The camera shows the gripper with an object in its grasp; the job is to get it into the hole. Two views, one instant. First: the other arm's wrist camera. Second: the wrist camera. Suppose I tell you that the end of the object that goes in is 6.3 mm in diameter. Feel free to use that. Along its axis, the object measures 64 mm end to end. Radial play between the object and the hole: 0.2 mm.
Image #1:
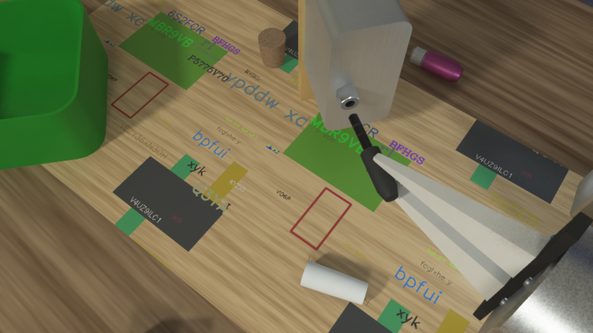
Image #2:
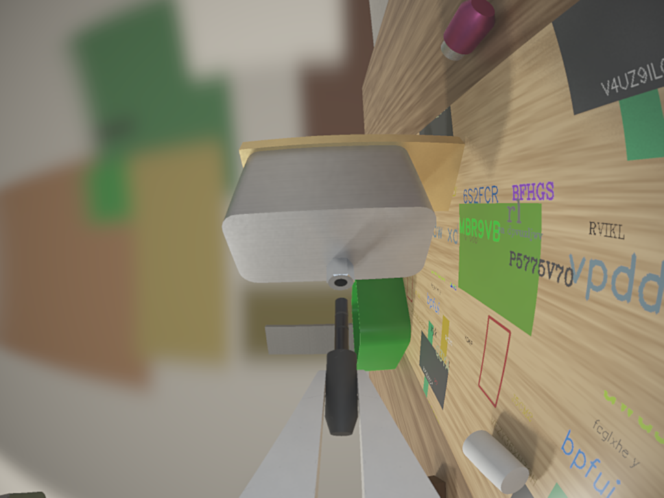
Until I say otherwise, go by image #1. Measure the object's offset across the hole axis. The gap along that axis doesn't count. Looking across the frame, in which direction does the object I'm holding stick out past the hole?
To the left.
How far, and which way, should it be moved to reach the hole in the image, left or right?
1.2 mm right
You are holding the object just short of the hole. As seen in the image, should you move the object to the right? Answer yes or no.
Yes
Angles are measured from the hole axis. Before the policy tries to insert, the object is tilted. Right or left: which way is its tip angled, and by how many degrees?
Left, 4 degrees
